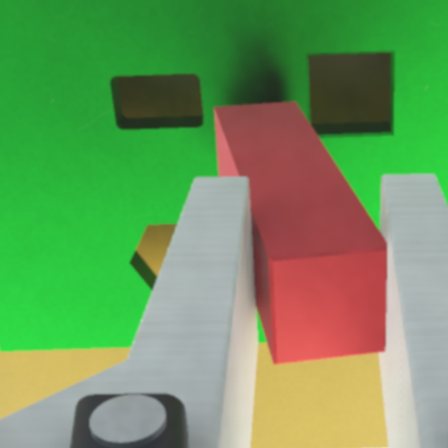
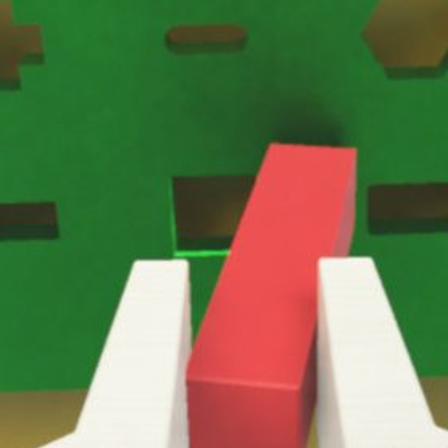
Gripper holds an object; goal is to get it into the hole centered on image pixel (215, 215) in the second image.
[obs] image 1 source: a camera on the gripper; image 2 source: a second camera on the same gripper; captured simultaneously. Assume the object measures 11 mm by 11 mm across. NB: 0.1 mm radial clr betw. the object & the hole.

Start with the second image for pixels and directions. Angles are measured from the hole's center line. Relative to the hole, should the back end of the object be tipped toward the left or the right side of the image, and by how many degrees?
Toward the right side, 10.6 degrees
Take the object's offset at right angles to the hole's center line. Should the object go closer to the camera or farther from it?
Farther
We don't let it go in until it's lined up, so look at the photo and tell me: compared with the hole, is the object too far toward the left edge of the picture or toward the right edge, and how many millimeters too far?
Toward the right edge, 13.1 mm
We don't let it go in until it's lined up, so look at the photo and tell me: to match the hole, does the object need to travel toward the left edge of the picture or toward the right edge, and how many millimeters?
Toward the left edge, 13.1 mm
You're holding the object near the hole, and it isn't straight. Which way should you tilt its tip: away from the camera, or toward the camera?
away
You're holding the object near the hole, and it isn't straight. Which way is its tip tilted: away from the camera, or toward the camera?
toward
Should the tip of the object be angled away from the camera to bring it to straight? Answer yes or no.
yes
